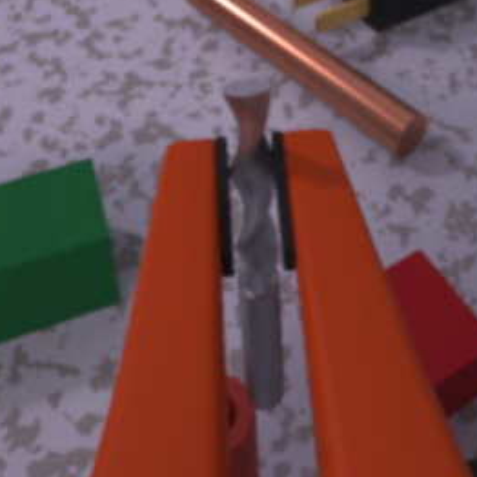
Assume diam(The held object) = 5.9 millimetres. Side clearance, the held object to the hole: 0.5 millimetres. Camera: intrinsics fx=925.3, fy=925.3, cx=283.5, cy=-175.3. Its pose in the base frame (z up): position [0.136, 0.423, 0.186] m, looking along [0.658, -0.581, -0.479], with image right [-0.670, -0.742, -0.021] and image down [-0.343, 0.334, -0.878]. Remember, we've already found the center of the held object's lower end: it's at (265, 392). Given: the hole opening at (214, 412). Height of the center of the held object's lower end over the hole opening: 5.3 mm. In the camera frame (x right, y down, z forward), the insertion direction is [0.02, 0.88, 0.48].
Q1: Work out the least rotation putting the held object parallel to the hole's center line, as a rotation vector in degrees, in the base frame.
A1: [2, 2, 0]
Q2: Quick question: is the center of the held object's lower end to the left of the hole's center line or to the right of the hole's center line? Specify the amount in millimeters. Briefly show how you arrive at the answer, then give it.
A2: Leading end at (265, 392), hole at (214, 412)
Gap along the axis ≈ 5.3 mm
Pushed straight in, it lands at (266, 412)
Its miss has a component of 51.7 px to the right
Scale that way ≈ 6.45 px/mm
Offset = 51.7 / 6.45 = 8.0 mm
So: Right, 8.0 mm
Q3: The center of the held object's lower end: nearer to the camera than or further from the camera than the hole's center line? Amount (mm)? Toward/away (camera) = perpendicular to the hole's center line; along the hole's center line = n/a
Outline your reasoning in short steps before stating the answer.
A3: Leading end at (265, 392), hole at (214, 412)
Gap along the axis ≈ 5.3 mm
Pushed straight in, it lands at (266, 412)
Its miss has a component of 6.8 px nearer to the camera
Scale that way ≈ 6.6 px/mm
Offset = 6.8 / 6.6 = 1.0 mm
So: Nearer, 1.0 mm
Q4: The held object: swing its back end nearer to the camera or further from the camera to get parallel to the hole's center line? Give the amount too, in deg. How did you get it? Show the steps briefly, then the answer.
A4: If it were straight, the held object would be seen about 30° from end-on
It's seen about 27° from end-on
Its back end leans 30 - 27 = 3° nearer to the camera, so its leading end points further from the camera
So: Further, 3 degrees
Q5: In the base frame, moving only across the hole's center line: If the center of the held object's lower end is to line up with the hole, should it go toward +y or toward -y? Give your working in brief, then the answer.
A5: Move to the right ≈ -8.0 mm, along [-0.58, -0.82, 0.00]
Move further from the camera ≈ 1.0 mm, along [0.82, -0.58, 0.00]
y: -8.0 × -0.82 + 1.0 × -0.58 = 6.0 mm
So: +y
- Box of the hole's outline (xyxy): [192, 390, 236, 436]
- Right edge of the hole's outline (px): (236, 409)
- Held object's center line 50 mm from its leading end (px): (251, 179)
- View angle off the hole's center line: 29 degrees
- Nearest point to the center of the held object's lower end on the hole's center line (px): (212, 392)
